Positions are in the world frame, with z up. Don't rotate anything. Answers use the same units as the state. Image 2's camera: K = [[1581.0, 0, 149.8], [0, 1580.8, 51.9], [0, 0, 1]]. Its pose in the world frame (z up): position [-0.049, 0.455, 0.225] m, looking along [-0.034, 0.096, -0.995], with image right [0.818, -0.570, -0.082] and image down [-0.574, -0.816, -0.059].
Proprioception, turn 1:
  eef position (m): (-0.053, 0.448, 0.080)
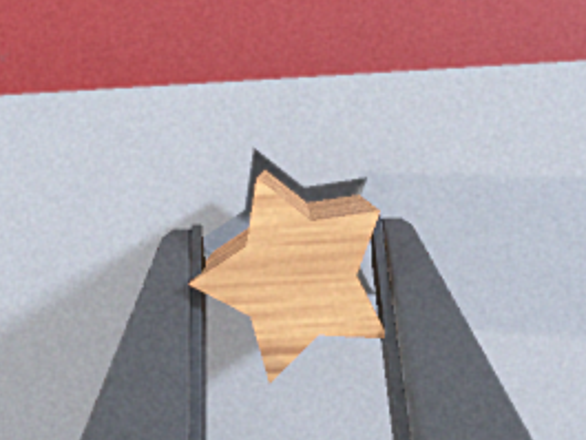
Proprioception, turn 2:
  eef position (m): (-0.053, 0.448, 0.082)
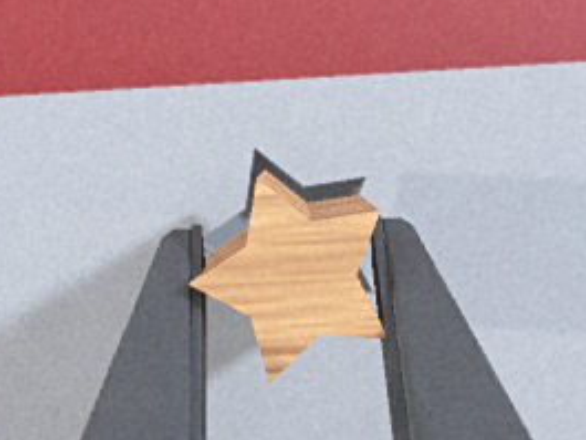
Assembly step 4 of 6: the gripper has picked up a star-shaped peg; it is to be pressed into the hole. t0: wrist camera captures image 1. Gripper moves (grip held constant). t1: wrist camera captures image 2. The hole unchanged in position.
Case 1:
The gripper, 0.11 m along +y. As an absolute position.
(-0.053, 0.558, 0.082)
